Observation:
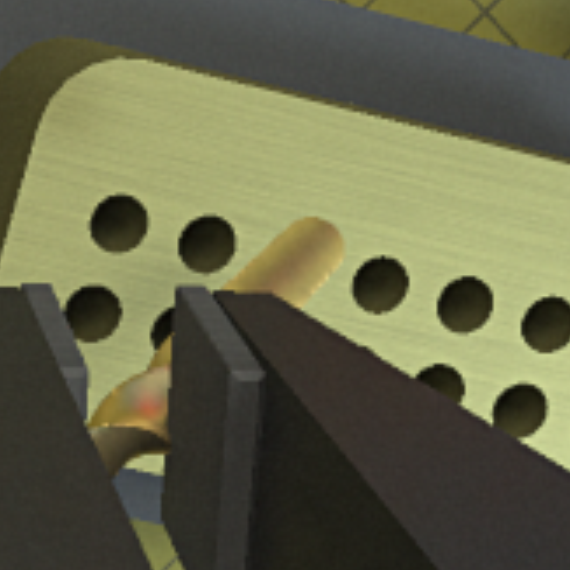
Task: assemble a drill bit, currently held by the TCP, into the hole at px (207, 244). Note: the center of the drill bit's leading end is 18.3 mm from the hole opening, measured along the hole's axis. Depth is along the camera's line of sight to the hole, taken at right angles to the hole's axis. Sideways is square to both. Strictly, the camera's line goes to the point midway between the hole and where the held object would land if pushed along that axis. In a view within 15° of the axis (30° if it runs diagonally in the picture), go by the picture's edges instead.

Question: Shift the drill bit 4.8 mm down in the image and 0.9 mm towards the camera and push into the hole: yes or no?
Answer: No. Tilt the drill bit's tail end 18.1° up in the image and 31.7° away from the camera, pivoting on its leading end. Then make that move, and slide it straight in.
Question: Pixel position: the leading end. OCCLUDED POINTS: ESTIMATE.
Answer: (313, 245)
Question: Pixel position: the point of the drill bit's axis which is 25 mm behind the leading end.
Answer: (248, 312)
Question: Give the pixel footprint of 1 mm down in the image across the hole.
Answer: 9.7
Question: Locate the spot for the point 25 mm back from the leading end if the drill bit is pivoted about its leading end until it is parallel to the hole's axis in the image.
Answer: (444, 310)
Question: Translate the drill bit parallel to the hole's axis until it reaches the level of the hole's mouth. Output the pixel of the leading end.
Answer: (237, 208)
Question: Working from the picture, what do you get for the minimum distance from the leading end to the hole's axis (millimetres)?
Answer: 4.9
